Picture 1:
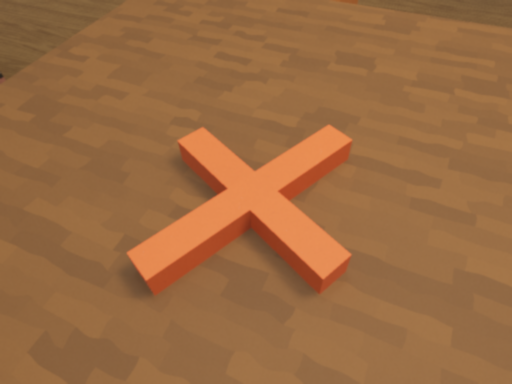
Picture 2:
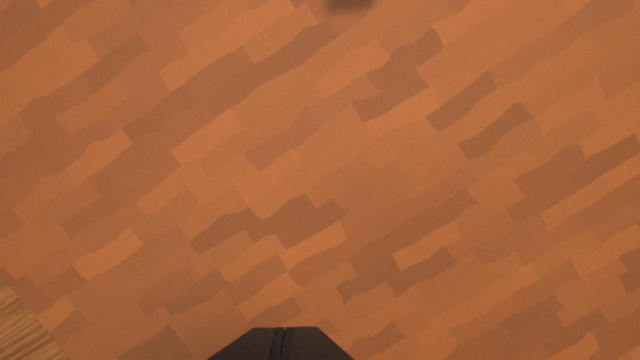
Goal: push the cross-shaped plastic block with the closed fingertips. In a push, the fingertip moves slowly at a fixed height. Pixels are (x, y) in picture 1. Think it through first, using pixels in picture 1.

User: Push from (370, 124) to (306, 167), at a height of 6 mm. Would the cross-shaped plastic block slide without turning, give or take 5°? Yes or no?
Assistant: Center of mass: (253, 199)
Looking along the push, its line passes 1 mm left of the center of mass.
That leaves almost no lever to turn it.
Answer: Yes
